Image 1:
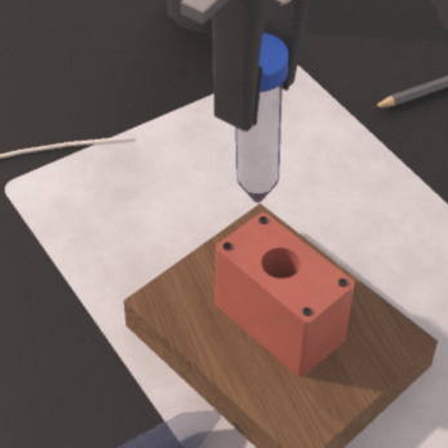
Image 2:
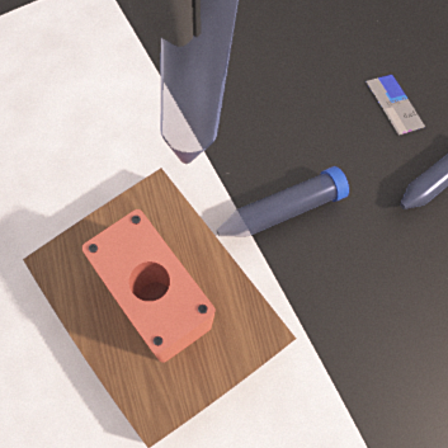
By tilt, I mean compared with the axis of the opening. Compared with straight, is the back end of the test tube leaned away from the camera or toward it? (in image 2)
Away from the camera
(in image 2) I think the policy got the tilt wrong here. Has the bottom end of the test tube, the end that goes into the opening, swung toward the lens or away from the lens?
toward
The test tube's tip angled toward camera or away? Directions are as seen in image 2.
toward
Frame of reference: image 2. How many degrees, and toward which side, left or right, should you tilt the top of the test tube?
4 degrees, left
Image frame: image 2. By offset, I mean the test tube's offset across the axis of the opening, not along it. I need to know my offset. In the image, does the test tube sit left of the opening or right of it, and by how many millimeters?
Right of it, 24.1 mm
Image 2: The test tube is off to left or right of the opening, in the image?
Right
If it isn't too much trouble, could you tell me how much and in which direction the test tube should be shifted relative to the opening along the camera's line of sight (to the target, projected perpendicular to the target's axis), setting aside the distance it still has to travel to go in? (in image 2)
23.2 mm toward the camera
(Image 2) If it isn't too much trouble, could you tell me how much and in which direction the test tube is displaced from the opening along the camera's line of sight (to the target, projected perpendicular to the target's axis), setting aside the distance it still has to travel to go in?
23.2 mm away from the camera
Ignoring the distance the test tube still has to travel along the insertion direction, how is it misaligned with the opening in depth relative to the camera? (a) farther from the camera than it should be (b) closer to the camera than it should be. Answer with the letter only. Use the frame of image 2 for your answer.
a
